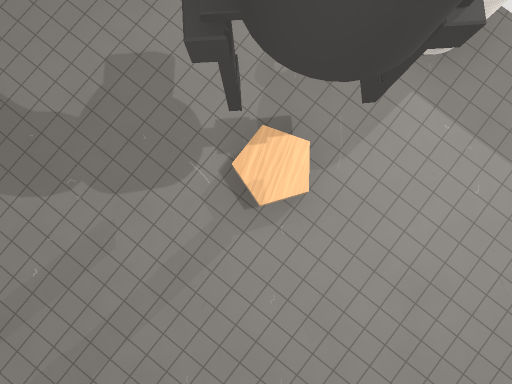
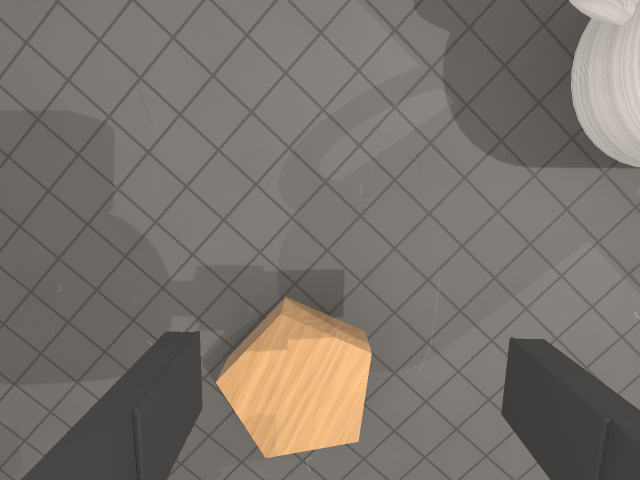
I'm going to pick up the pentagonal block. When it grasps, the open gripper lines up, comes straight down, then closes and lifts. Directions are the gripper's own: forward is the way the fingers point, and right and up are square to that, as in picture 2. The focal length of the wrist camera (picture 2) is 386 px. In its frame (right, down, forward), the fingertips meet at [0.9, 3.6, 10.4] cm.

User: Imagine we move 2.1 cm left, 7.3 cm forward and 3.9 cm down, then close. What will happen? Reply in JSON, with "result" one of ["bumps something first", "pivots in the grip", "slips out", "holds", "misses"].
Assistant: {"result": "holds"}

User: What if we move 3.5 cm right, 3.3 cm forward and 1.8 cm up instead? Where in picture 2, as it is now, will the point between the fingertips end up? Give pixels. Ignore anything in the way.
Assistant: [449, 279]

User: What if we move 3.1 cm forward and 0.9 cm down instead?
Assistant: [345, 350]

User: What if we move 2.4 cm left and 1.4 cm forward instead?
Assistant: [271, 348]

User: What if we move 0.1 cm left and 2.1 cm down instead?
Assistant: [346, 442]

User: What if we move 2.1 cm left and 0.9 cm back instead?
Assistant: [270, 391]

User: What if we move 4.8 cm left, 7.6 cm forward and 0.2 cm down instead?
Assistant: [237, 291]

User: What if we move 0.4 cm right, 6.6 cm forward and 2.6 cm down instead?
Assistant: [348, 352]
